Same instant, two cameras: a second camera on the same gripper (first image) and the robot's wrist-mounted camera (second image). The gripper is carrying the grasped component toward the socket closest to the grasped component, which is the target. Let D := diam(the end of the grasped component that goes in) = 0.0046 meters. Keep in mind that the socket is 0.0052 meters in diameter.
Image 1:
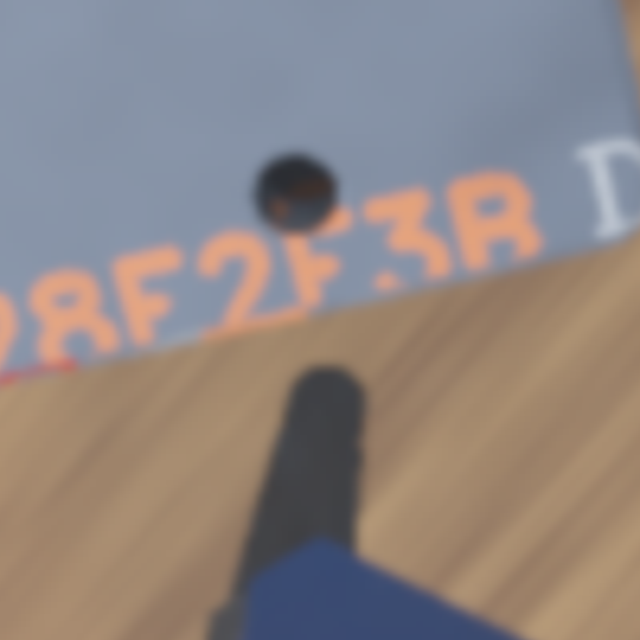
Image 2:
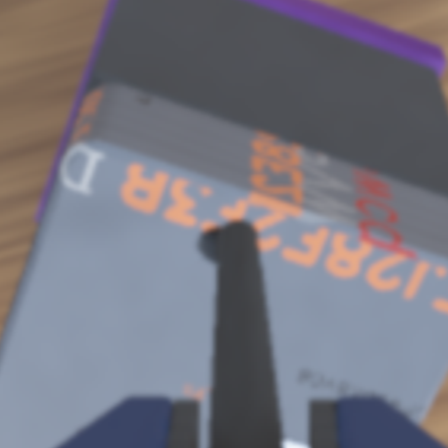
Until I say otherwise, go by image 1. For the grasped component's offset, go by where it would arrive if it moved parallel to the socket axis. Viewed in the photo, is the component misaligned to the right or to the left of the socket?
Right
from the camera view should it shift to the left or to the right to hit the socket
to the left
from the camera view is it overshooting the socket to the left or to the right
to the right
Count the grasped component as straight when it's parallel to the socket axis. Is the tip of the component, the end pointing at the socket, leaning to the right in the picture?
Yes
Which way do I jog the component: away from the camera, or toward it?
toward
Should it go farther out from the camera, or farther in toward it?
Farther in toward the camera, 7.9 mm.
